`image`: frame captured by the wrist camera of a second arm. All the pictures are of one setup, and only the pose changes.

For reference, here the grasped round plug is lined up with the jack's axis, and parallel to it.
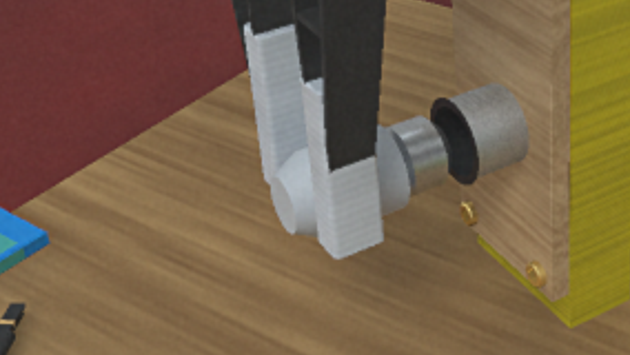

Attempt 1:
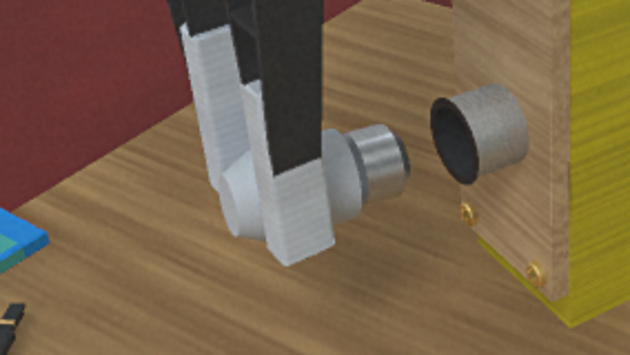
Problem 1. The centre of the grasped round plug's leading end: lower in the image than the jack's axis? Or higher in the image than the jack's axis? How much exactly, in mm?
higher, 1 mm

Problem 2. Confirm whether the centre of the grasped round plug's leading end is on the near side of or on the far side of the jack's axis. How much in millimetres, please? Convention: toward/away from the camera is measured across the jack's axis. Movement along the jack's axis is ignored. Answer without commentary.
near side, 5 mm

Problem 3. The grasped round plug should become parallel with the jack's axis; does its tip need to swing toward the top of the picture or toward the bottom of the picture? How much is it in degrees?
up, 4.0 degrees

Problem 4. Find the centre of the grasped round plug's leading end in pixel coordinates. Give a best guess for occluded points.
(398,157)

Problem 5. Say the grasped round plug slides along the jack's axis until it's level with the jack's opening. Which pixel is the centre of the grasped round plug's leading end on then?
(460,134)

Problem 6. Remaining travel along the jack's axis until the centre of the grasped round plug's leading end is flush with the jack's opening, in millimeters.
17 mm

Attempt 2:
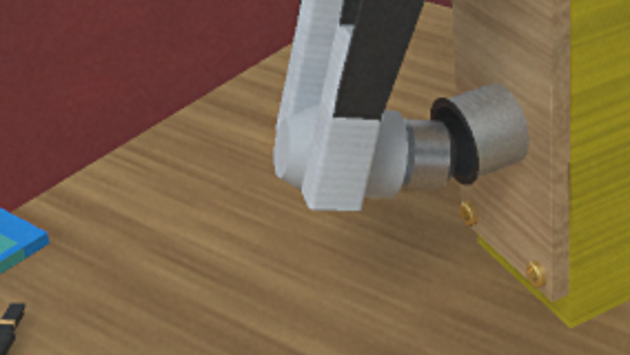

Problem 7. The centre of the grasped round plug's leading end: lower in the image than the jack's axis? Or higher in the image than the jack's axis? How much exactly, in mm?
lower, 3 mm

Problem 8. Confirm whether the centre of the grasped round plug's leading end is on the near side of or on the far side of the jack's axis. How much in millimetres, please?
far side, 2 mm

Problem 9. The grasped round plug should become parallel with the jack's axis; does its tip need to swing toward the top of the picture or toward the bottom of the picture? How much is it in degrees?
up, 21.8 degrees

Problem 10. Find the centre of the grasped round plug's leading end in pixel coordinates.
(446,157)

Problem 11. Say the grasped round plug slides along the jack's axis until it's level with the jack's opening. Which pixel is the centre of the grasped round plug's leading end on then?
(454,154)

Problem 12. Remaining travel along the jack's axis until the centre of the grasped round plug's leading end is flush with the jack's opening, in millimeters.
2 mm

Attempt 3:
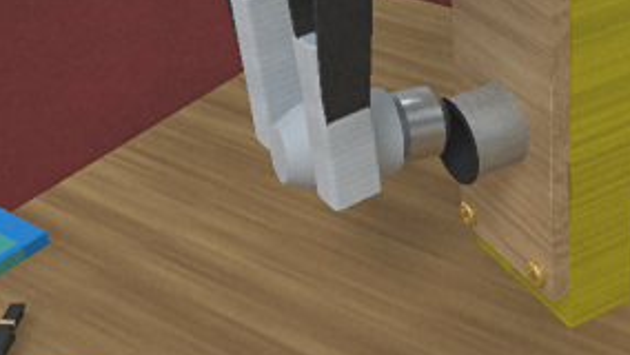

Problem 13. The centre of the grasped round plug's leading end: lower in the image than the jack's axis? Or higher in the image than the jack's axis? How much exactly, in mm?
higher, 6 mm

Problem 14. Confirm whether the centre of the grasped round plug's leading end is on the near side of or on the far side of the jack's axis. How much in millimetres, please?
far side, 1 mm

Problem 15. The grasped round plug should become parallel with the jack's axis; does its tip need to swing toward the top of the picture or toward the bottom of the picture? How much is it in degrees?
up, 6.7 degrees

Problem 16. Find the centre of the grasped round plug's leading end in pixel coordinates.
(439,118)

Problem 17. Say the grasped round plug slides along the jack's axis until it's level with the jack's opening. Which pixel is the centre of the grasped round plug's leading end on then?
(442,117)

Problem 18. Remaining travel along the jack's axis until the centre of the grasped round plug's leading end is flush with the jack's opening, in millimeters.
1 mm
